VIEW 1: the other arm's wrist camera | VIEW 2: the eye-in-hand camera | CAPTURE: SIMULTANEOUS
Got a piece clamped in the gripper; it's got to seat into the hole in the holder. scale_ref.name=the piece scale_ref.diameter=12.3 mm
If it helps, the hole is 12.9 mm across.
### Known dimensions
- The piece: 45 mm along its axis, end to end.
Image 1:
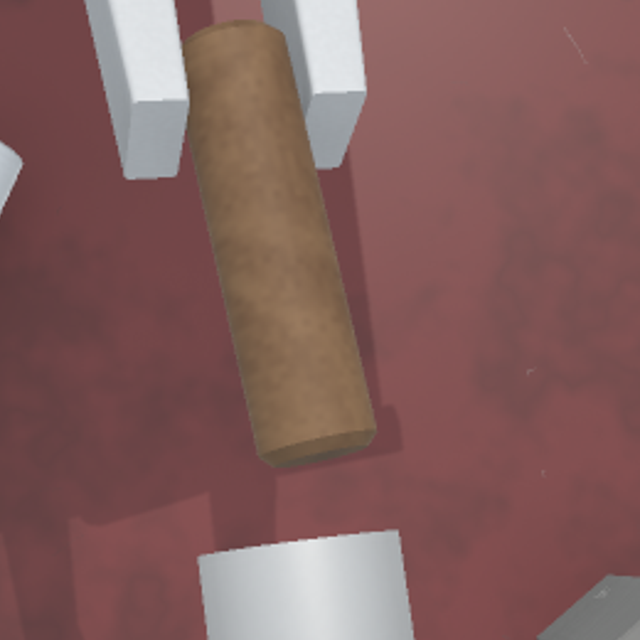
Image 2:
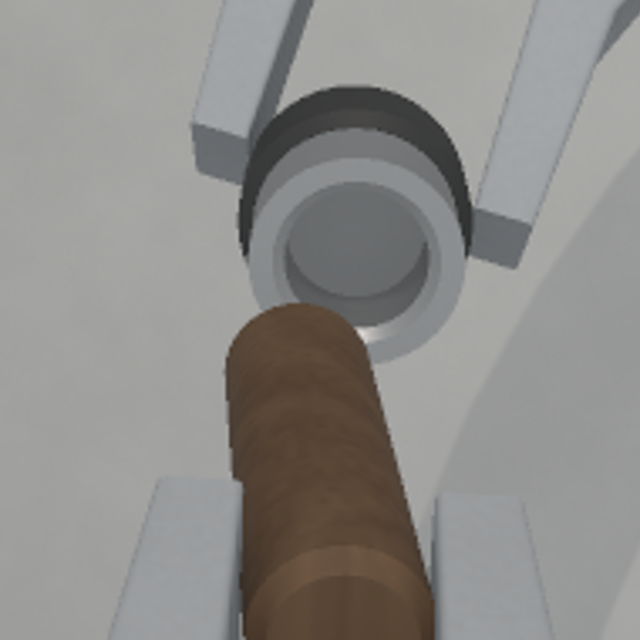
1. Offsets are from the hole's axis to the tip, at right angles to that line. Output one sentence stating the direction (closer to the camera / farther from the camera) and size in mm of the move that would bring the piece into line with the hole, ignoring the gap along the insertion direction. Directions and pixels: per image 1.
Move it 7.5 mm closer to the camera.
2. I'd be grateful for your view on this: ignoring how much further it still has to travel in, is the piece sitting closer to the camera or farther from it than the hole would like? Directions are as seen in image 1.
farther
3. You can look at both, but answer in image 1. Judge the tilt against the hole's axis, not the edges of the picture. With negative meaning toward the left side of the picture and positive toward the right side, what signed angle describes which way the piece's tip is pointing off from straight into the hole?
+5°
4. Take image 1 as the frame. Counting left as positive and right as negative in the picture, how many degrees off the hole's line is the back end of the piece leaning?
5°
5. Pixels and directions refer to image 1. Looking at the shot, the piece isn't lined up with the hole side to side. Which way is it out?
Right
